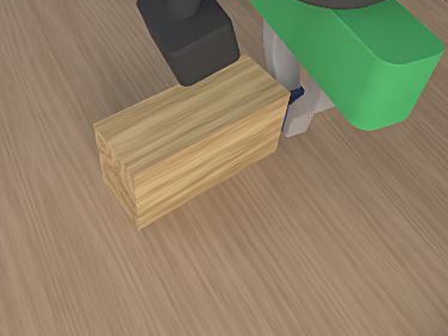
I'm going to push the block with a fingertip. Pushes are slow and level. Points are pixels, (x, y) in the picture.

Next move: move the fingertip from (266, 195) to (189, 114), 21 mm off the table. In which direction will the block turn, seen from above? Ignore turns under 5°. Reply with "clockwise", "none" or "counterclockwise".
counterclockwise
